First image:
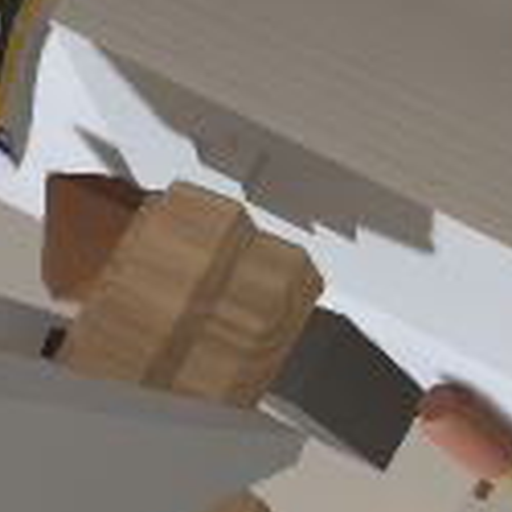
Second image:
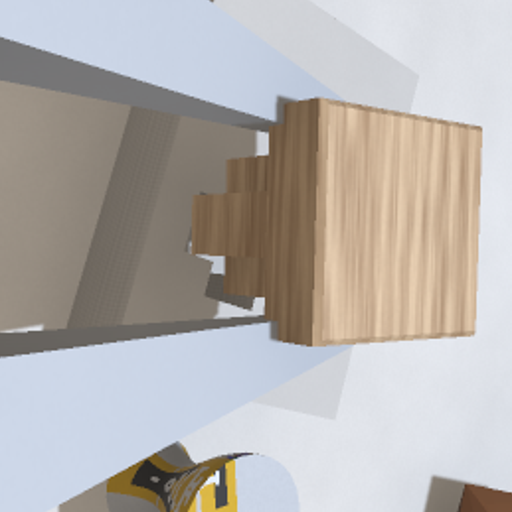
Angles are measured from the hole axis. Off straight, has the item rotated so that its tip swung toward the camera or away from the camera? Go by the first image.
Away from the camera
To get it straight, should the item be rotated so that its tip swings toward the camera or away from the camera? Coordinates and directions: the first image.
Toward the camera
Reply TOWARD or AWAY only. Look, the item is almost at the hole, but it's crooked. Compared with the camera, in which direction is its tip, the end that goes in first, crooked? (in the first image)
AWAY
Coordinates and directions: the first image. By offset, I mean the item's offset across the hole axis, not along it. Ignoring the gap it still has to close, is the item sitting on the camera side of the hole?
Yes
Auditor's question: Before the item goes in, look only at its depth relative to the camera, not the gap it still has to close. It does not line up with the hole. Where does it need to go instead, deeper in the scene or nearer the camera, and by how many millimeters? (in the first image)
Deeper in the scene, 7.3 mm
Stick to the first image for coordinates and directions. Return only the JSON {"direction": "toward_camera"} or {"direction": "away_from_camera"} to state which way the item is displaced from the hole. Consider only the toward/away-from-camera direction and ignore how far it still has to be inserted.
{"direction": "toward_camera"}
